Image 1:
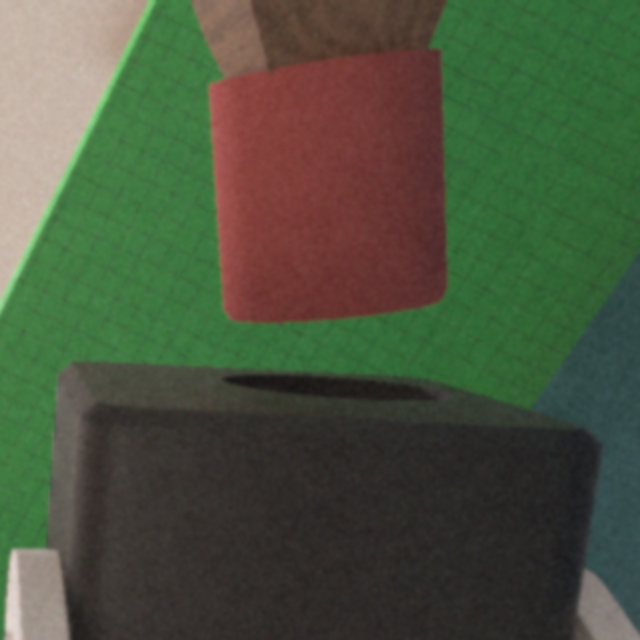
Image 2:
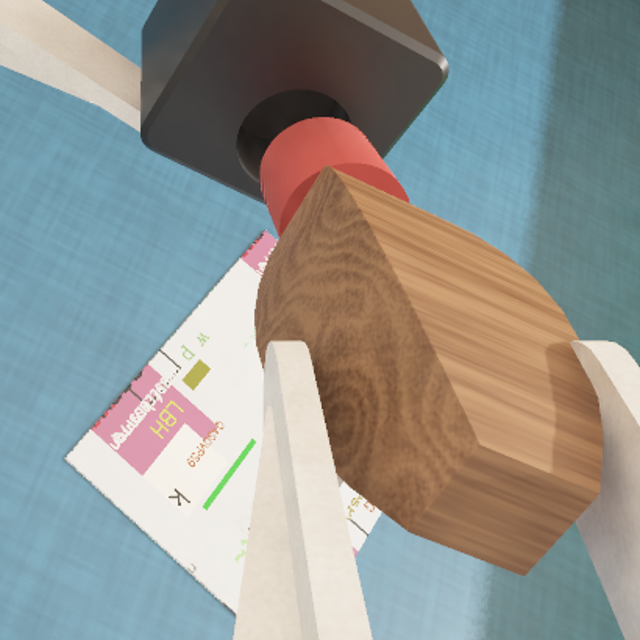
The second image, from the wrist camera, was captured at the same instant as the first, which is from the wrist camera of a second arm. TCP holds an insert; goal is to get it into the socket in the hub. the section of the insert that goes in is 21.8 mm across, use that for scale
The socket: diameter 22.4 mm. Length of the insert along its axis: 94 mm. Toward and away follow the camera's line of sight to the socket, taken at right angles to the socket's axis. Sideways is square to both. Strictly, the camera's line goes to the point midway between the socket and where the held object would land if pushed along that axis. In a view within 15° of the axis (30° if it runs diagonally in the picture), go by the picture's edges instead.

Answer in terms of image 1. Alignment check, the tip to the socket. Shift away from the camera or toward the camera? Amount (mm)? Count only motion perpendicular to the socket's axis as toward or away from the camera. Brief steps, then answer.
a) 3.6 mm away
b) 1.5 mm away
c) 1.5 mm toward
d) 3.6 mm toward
Image 1: tip at (332, 307), socket at (333, 386)
Image 2: tip at (315, 170), socket at (294, 142)
Let g be the gap along the axis, d the offset away from image 1's camera, and s the offset to the right in image 1
s ≈ -0.9 mm
In image 1 it looks 8.1 mm out along the axis: 1.0 g + 0.09 d = 8.1
In image 2 it looks 6.3 mm out along the axis: 0.51 g + 0.75 d + 0.42 s = 6.3
Solving: g = 7.8 mm, d = 3.6 mm
Answer: d
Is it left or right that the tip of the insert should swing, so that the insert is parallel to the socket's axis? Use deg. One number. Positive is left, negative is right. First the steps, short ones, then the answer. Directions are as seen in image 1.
Tip at (332, 307)
20 mm back along its center line: (323, 109)
If it were straight, that would be at (354, 108)
The difference has a component of 30.9 px left
At about 10.53 px/mm, that's 30.9 / 10.53 = 2.9 mm
Its tail end leans asin(2.9 / 20) = 8° that way, so its tip points right
Answer: 8
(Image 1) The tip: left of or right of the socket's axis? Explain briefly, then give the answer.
Tip at (332, 307), socket at (333, 386)
Gap along the axis ≈ 7.8 mm
Pushed straight in, it lands at (324, 382)
Its miss has a component of 9.6 px left
Scale that way ≈ 10.23 px/mm
Offset = 9.6 / 10.23 = 0.9 mm
Answer: Left
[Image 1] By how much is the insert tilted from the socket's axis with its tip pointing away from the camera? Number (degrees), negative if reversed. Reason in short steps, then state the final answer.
If it were straight, the insert would be seen about 88° from end-on
It's seen about 84° from end-on
Its tail end leans 88 - 84 = 4° toward the camera, so its tip points away from the camera
Answer: 4
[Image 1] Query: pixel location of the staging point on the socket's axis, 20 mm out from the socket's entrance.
(356, 186)
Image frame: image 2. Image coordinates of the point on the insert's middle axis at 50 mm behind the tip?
(387, 301)
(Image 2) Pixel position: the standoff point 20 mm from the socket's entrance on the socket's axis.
(308, 197)
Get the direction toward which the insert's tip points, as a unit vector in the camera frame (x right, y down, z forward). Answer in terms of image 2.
[0.00, -0.46, 0.89]
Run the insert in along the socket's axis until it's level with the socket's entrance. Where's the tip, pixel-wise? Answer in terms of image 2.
(310, 149)
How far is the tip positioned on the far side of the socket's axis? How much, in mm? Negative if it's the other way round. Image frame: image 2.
2.7
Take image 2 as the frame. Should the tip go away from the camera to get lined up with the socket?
No
